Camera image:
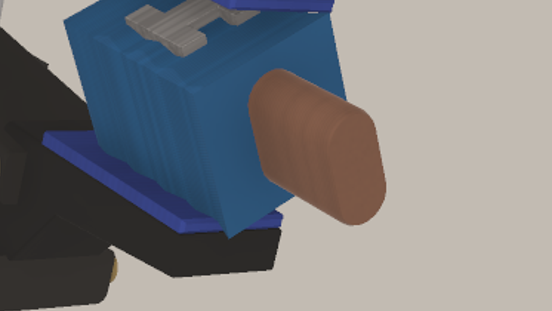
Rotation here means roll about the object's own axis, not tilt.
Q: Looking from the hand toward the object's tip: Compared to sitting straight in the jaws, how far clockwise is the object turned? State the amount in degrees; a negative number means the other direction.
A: +30
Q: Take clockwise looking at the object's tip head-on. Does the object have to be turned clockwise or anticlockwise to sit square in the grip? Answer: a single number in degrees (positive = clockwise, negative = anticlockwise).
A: +30
